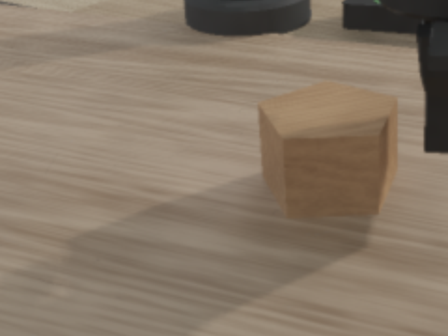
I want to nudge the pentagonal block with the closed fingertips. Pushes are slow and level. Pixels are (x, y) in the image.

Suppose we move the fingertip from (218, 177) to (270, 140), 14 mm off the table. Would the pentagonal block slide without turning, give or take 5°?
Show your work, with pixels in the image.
In the image, it goes mostly right.
The center of mass is at (329, 147). Projected to the push's height, it's at (329, 155).
The push's line passes above the center of mass.
Pushing right, above the center of mass, turns it clockwise.
Answer: No.
